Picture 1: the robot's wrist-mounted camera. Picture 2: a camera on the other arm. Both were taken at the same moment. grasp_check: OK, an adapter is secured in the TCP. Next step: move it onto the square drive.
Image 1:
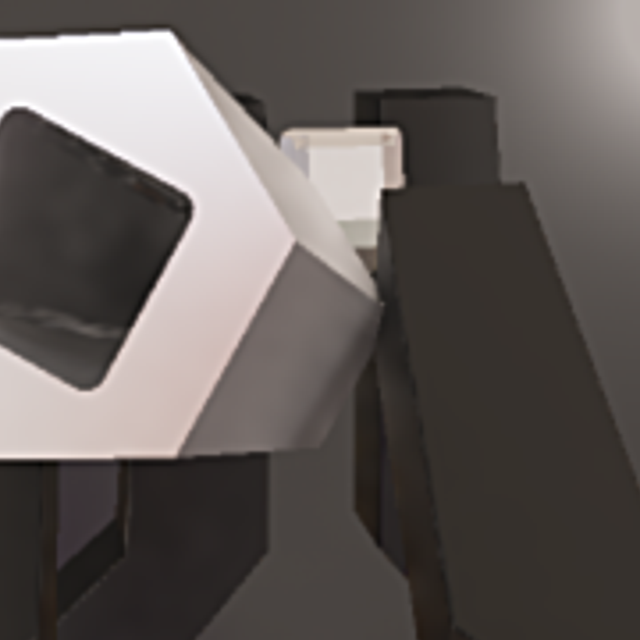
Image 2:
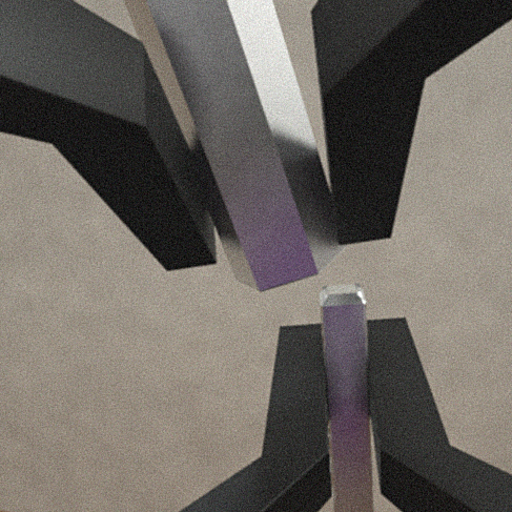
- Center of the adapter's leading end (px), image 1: (243, 319)
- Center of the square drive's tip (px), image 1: (346, 183)
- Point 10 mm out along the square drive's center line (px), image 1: (378, 142)
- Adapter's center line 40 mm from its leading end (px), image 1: (66, 253)
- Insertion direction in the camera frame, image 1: [0.01, 0.10, 0.99]
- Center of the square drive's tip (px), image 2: (341, 289)
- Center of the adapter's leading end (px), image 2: (291, 265)
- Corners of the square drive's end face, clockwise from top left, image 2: (322, 285), (359, 282), (361, 293), (323, 296)
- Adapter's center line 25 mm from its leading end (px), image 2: (216, 55)
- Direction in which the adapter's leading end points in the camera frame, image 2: [0.33, 0.82, 0.46]
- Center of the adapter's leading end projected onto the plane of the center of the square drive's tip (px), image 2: (295, 311)
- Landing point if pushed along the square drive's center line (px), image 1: (231, 334)
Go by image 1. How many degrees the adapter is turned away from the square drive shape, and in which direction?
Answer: 31.7° clockwise
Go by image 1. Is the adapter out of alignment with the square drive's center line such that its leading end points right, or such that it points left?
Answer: Right
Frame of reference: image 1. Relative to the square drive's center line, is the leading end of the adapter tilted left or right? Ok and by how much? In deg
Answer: Right, 13.7°
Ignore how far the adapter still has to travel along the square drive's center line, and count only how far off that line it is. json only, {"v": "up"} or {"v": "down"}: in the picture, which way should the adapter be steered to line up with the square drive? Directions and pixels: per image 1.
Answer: {"v": "up"}
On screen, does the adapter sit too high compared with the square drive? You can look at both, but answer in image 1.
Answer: No
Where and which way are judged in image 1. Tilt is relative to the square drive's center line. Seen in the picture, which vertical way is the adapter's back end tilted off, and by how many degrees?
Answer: Down, 4.5°
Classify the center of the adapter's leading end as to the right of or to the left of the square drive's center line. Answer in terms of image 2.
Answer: Left
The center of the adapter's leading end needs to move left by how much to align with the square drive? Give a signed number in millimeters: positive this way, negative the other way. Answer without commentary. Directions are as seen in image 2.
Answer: -6.4
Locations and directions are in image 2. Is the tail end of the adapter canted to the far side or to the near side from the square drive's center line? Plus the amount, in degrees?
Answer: Near side, 4.2°
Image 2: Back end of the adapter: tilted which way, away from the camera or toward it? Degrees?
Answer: Toward the camera, 4.2°
